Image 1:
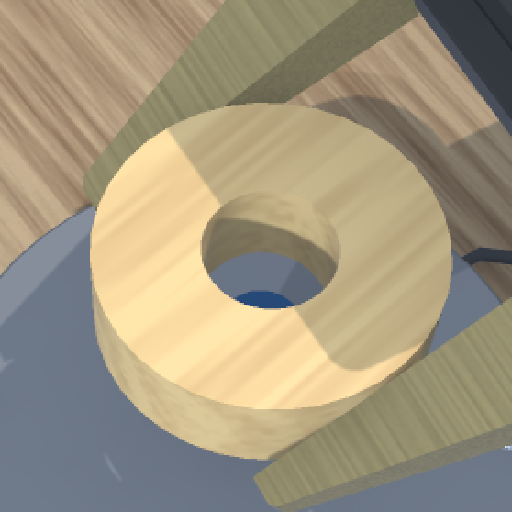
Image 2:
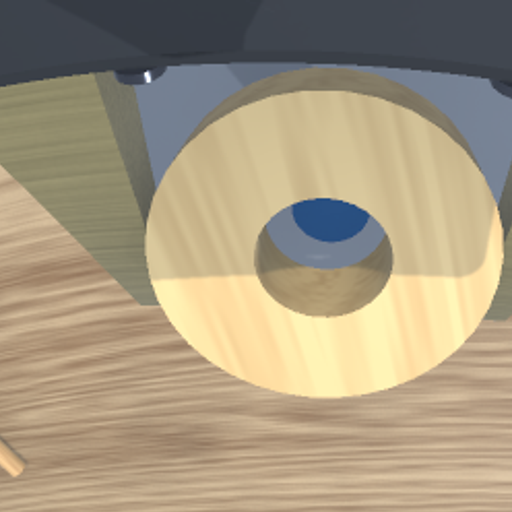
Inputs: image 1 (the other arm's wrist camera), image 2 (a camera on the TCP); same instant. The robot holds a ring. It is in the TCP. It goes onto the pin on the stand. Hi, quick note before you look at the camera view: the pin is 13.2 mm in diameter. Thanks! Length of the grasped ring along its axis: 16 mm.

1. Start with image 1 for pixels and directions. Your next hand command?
It's lined up and straight, so guide it straight on.

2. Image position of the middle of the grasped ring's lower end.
[262, 307]

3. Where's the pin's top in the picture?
[261, 326]

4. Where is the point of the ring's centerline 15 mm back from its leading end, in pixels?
[269, 253]

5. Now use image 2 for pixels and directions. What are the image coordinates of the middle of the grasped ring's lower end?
[326, 217]

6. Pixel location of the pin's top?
[331, 208]

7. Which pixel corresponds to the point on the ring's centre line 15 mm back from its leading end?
[323, 256]

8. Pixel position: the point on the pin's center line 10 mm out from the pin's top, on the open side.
[329, 232]

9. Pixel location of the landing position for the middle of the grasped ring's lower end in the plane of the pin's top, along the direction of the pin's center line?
[327, 207]

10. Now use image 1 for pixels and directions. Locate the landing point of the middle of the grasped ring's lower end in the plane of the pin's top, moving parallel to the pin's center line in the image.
[260, 322]

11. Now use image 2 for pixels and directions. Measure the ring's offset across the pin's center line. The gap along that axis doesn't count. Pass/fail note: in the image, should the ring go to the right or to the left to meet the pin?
To the right

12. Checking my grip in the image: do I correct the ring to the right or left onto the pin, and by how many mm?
Right, 0.7 mm
